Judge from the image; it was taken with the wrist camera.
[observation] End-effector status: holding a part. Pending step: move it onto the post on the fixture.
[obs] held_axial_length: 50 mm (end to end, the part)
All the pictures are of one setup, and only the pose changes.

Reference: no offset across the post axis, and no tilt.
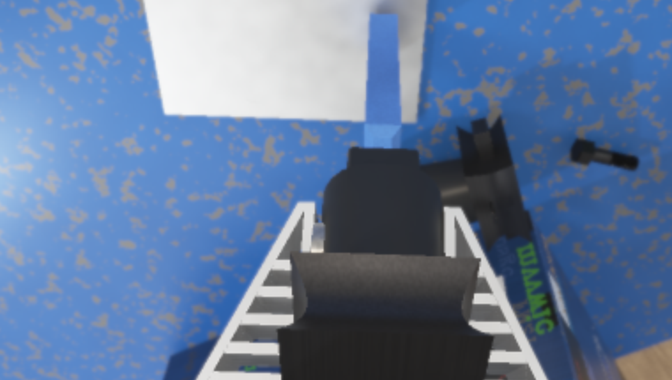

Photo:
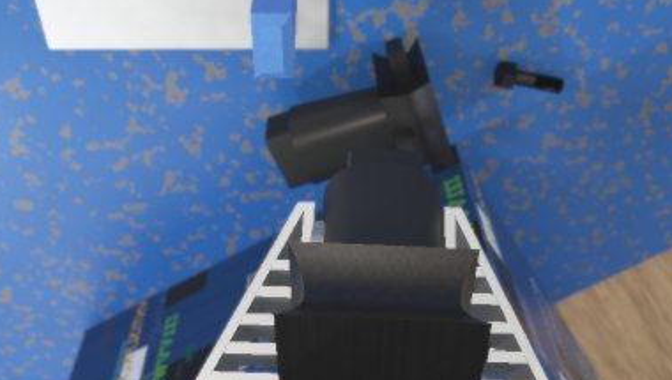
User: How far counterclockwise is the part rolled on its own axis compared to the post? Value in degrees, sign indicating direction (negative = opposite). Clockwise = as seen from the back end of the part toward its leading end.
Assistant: 0
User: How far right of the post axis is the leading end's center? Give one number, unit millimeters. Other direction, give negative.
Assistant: 20.3
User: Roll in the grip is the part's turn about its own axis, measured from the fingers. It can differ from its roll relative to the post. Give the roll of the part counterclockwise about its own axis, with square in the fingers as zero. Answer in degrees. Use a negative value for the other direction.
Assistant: 0
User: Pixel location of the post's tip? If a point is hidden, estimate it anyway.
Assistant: (272, 51)
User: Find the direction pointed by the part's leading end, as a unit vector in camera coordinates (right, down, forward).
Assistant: [0.03, -0.58, 0.81]

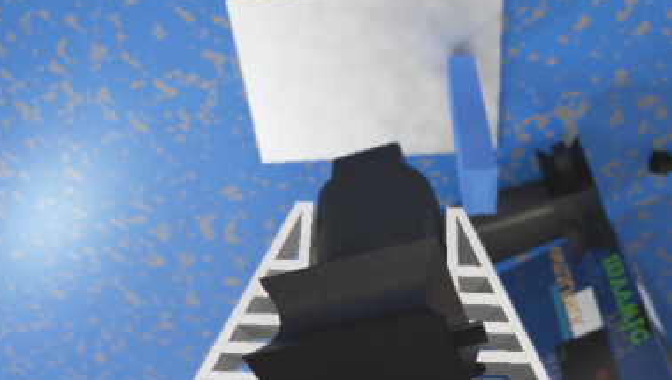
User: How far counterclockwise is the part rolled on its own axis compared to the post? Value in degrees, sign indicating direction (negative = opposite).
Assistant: 14
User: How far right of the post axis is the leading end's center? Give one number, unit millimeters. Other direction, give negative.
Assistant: -21.3
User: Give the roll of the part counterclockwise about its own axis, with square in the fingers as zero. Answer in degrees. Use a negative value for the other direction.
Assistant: 21
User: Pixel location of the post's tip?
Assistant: (480, 197)
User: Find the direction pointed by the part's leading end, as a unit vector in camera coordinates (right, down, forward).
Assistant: [0.02, -0.62, 0.79]

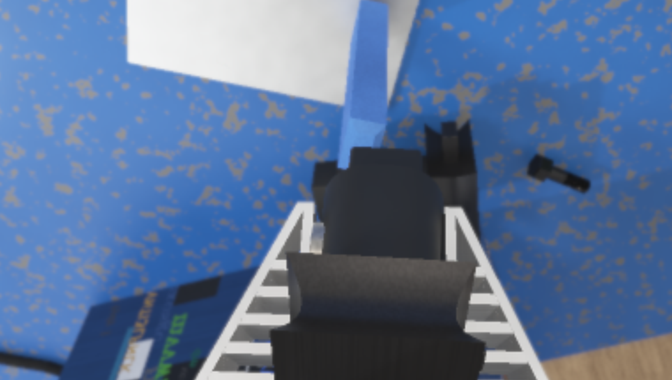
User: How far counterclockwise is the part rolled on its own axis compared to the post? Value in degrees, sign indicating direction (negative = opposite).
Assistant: 11
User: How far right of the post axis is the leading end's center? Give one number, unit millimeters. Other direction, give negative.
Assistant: 4.9
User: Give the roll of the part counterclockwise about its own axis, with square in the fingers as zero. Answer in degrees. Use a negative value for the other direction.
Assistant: 0
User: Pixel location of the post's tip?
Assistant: (361, 152)
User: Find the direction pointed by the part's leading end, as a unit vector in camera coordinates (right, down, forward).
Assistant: [0.05, -0.63, 0.78]

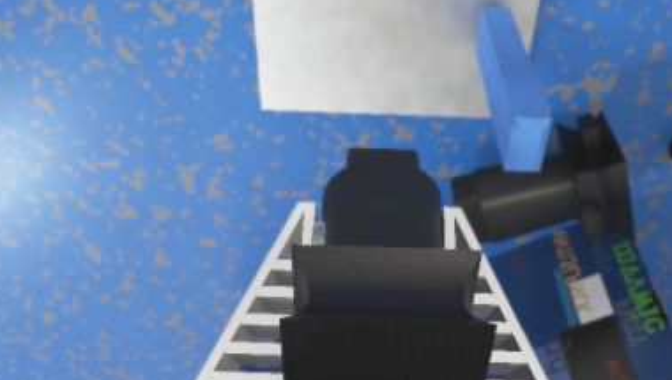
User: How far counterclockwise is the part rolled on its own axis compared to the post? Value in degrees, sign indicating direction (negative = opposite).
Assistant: 0
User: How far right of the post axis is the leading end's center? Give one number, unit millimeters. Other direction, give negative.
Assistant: -30.8
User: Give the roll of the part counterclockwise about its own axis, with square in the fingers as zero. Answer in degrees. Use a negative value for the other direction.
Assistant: 0
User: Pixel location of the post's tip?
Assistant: (528, 150)
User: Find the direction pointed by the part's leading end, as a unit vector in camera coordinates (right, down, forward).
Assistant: [0.01, -0.59, 0.81]
